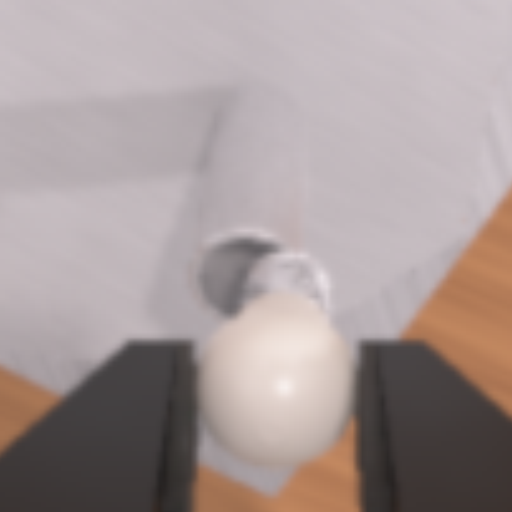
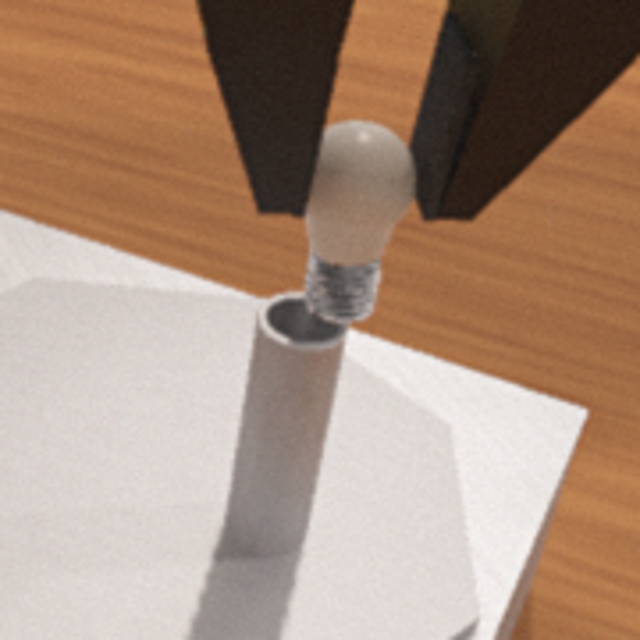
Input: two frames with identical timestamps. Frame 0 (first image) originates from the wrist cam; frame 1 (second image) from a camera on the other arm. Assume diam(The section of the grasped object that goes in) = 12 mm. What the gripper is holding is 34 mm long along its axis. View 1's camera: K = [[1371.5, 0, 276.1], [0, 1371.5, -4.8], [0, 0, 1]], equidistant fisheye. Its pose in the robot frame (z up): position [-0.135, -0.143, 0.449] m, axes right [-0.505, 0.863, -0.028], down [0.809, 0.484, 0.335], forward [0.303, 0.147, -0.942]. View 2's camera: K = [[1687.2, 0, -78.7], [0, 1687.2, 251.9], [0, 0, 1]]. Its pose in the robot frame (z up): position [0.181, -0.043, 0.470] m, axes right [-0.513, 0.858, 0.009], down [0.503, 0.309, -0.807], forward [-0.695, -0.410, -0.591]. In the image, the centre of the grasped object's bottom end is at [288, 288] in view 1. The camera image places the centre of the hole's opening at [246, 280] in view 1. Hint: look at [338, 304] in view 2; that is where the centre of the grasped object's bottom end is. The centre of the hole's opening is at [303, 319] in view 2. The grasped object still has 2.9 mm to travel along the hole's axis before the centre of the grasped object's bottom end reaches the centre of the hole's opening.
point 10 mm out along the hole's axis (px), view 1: [242, 320]
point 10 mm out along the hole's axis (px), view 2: [311, 273]
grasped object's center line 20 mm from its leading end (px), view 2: [351, 204]
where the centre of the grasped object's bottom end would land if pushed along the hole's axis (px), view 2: [335, 318]
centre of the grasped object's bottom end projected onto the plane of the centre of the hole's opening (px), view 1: [288, 277]
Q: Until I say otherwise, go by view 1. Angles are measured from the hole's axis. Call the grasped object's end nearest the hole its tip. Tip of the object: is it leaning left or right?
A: Right.
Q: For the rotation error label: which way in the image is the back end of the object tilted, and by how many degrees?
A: Left, 2°
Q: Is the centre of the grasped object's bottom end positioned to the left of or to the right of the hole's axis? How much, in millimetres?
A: 5.7 mm right
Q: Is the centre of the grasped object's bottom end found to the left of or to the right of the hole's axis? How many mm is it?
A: 5.7 mm right
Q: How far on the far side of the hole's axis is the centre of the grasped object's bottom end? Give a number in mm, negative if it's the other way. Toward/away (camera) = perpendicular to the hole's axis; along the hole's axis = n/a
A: -0.9
